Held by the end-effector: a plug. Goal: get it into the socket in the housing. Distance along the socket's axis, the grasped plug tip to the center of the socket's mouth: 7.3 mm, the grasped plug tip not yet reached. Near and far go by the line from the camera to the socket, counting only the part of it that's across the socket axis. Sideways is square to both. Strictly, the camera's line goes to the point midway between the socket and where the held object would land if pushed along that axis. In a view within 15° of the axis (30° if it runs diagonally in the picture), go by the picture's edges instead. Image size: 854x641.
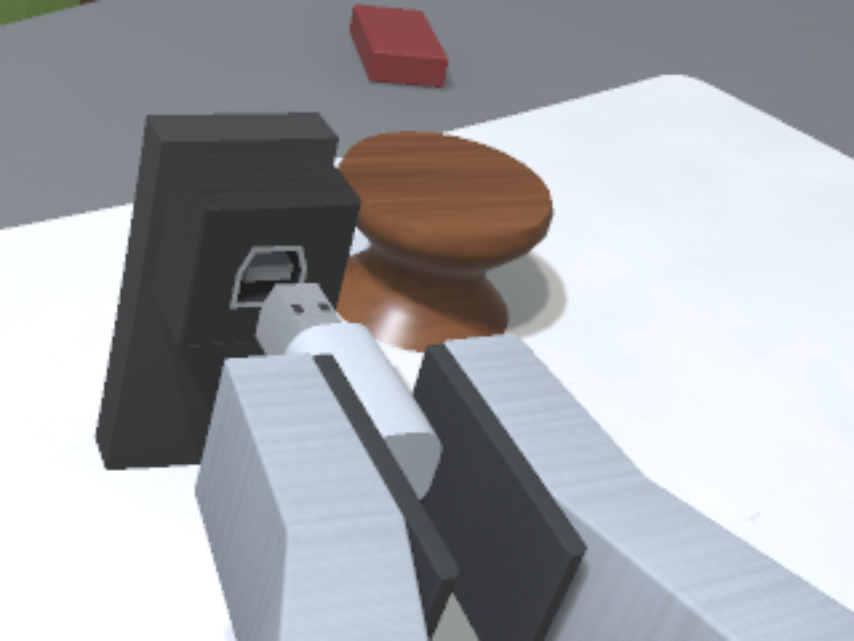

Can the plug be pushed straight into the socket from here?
Yes. It's lined up and straight, so push it straight in.
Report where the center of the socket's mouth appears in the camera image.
x=271, y=276
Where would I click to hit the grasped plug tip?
x=289, y=307
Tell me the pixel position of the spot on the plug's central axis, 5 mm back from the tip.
x=303, y=330
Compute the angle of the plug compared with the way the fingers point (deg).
0°
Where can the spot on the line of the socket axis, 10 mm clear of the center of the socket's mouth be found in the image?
x=296, y=319
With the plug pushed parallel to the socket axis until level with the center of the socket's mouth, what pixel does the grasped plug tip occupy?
x=271, y=276
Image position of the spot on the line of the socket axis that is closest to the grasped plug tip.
x=289, y=307
